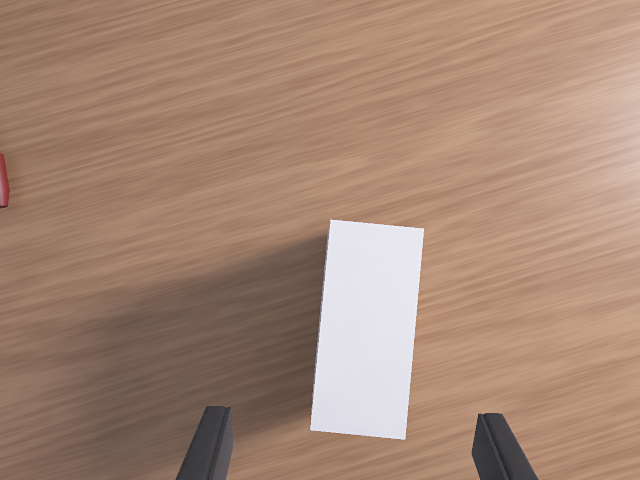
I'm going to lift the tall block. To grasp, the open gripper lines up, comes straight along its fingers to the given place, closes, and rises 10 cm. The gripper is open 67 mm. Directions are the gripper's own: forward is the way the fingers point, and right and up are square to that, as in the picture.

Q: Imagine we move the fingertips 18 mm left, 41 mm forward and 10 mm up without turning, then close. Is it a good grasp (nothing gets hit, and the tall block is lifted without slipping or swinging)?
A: No

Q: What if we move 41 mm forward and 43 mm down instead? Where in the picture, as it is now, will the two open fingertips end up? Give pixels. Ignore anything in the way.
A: [255, 436] and [430, 440]
